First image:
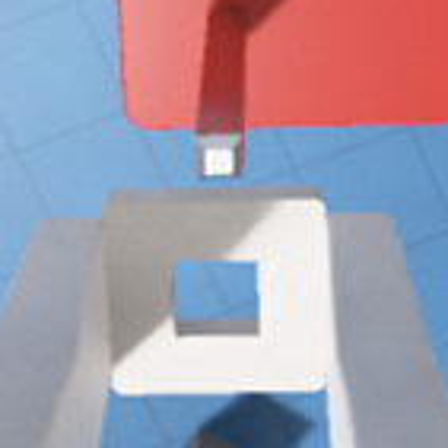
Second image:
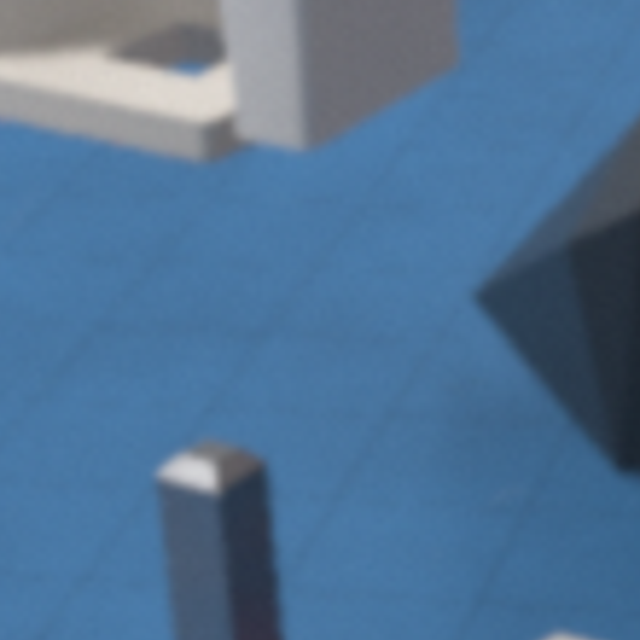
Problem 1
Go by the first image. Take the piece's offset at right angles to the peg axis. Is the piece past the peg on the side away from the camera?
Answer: No
